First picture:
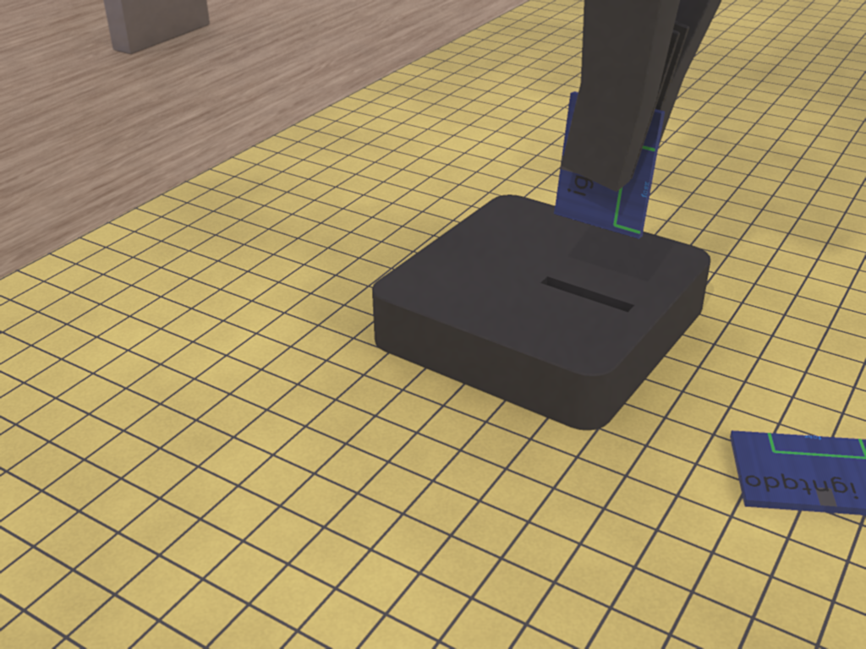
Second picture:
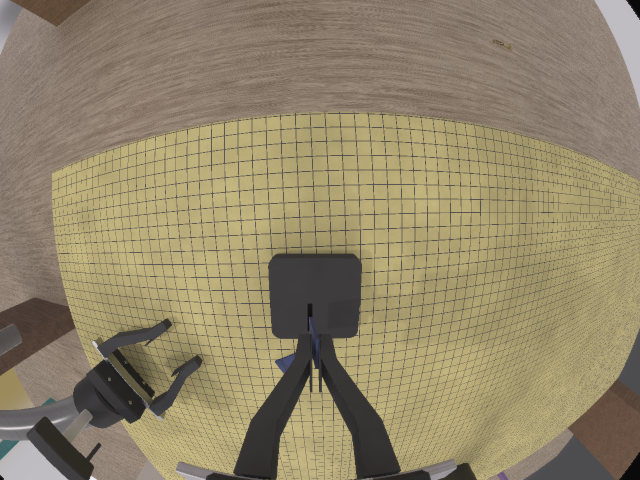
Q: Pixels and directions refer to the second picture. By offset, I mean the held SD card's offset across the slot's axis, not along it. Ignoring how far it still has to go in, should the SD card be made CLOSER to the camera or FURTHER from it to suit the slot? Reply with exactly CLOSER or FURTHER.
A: CLOSER

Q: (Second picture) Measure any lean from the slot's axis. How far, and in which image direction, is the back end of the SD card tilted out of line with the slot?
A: 8° to the right

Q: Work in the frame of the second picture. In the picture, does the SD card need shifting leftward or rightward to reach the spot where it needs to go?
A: It needs shifting leftward.
